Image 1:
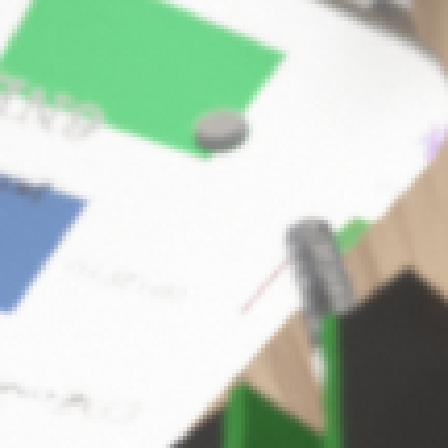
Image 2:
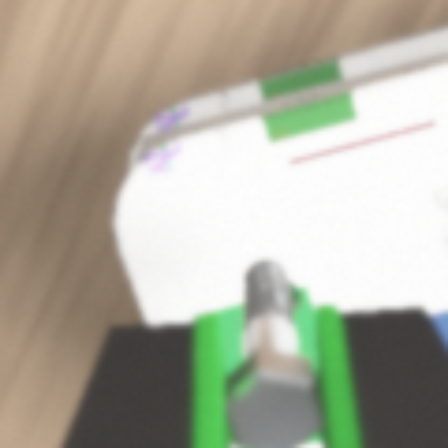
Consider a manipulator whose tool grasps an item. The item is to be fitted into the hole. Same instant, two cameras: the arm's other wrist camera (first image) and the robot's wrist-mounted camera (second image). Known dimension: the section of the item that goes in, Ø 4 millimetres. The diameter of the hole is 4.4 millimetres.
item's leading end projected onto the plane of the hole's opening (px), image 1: [285, 158]
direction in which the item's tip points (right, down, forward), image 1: [-0.24, -0.77, 0.60]
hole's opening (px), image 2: [278, 298]
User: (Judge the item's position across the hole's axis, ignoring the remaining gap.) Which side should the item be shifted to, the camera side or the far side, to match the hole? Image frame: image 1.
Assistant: The camera side, 4 mm.
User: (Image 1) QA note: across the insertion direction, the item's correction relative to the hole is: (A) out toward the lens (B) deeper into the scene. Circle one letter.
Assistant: A
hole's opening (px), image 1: [222, 132]
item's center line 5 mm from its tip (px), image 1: [322, 284]
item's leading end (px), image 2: [265, 277]
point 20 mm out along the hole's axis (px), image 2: [288, 411]
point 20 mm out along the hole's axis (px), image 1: [274, 348]
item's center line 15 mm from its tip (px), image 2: [271, 364]
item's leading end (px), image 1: [307, 232]
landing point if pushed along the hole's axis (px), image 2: [263, 242]
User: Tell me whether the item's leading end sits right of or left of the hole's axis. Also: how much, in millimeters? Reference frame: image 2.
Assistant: 1 mm left
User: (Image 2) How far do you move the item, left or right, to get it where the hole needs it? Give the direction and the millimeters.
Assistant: 1 mm right
